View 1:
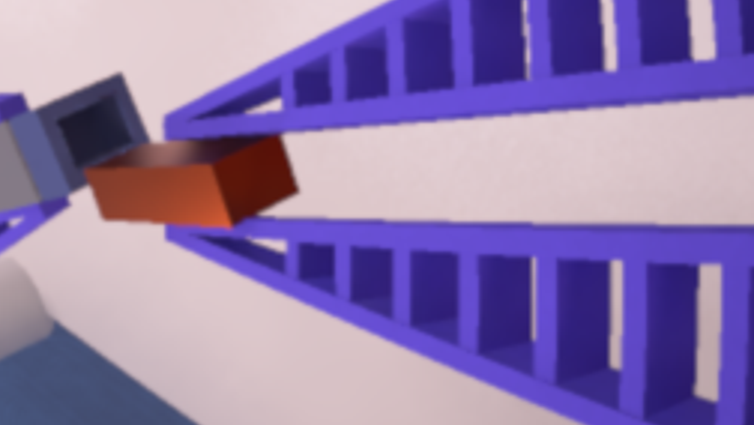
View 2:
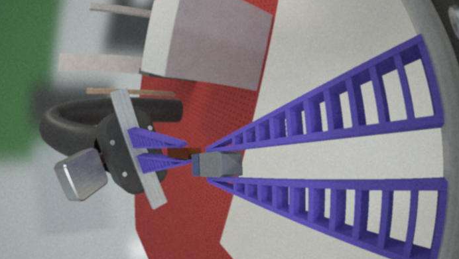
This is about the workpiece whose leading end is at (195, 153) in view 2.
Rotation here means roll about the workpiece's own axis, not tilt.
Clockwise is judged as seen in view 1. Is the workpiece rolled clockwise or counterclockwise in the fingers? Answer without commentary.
counterclockwise
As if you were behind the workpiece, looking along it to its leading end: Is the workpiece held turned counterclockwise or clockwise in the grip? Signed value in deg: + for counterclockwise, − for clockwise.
20
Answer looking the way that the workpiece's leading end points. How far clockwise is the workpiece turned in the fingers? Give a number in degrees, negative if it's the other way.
-20
